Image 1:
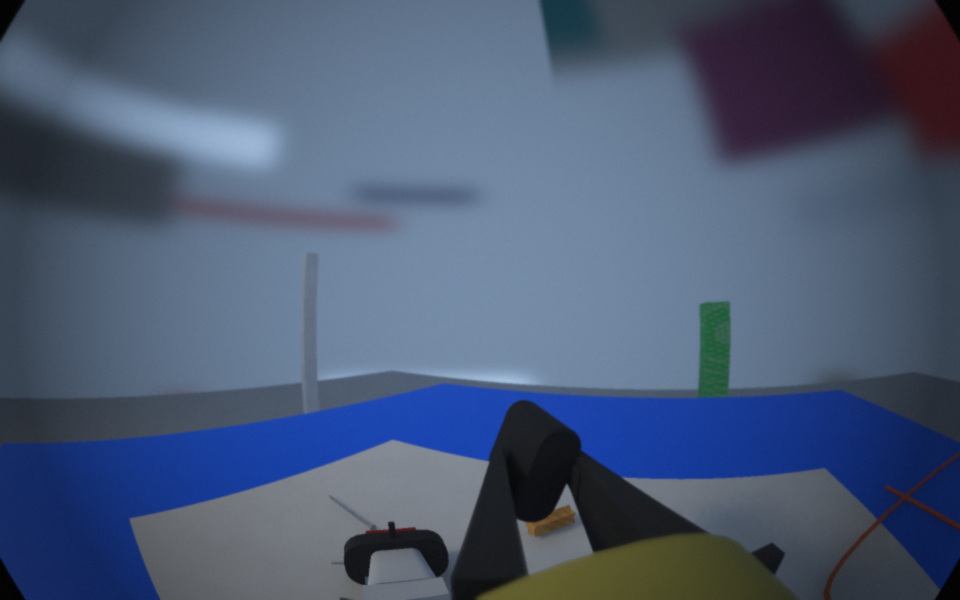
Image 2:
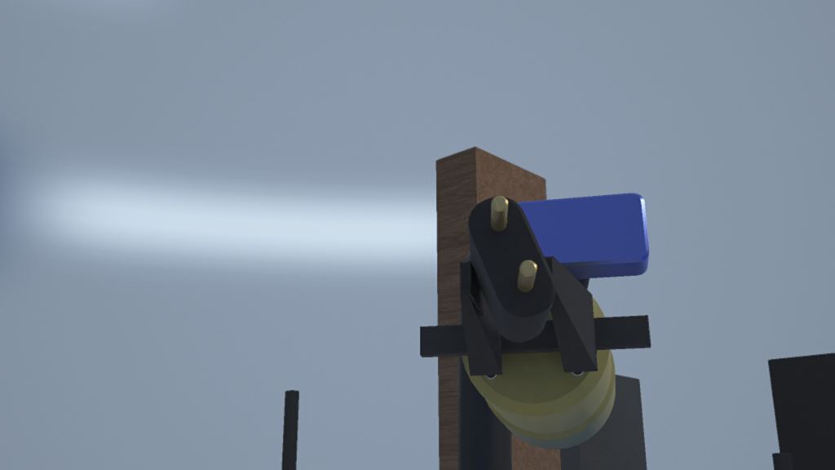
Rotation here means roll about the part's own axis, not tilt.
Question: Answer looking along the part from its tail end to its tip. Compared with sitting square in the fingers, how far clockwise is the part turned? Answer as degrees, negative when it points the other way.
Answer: 20

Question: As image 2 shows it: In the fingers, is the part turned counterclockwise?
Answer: yes
